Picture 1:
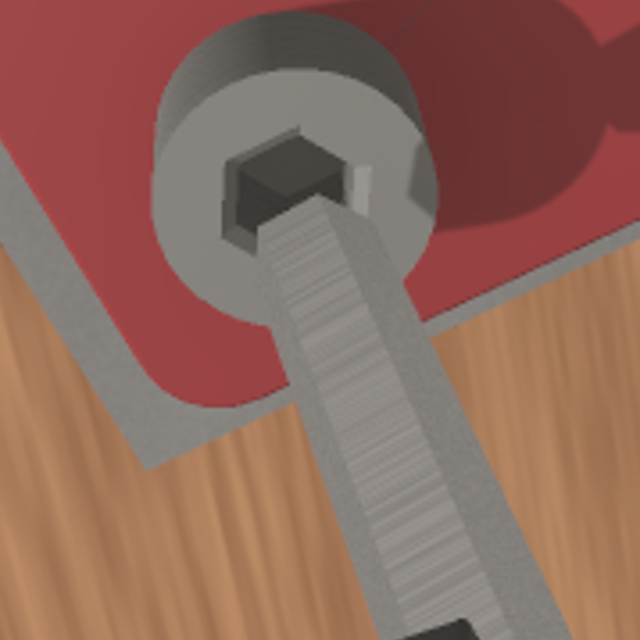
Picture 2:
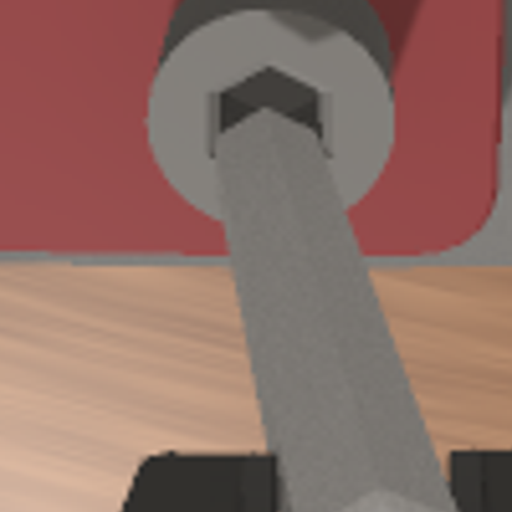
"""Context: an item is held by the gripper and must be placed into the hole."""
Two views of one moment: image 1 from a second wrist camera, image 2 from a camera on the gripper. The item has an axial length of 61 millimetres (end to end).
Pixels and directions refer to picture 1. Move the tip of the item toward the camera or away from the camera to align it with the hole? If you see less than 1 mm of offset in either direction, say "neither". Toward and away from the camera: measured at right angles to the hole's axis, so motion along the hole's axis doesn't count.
neither

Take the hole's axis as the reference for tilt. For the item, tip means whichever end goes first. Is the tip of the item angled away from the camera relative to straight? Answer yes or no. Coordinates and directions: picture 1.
no
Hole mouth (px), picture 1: [295, 201]
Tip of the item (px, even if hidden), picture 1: [311, 248]
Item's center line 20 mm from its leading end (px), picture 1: [380, 415]
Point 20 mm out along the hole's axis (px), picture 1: [309, 334]
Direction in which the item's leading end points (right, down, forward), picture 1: [-0.26, -0.41, 0.87]
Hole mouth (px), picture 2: [270, 123]
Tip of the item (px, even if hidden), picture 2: [265, 159]
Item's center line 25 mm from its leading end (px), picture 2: [300, 284]
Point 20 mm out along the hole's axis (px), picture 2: [259, 236]
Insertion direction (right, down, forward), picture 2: [0.05, -0.26, 0.96]
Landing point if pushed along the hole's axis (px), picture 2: [269, 114]
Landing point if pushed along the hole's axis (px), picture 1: [305, 196]
